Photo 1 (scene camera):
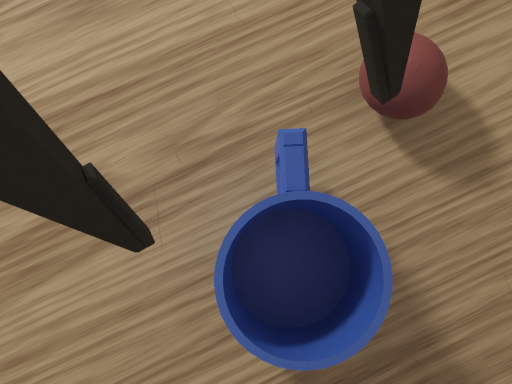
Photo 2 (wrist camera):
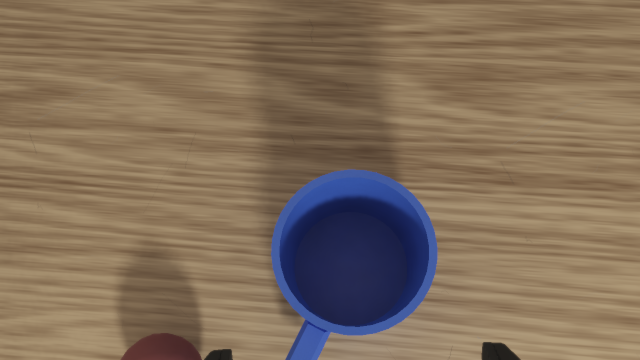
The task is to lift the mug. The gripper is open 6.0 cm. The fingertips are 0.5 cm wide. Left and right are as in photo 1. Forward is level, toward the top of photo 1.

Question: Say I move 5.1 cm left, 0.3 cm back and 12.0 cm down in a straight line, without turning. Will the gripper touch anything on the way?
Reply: No
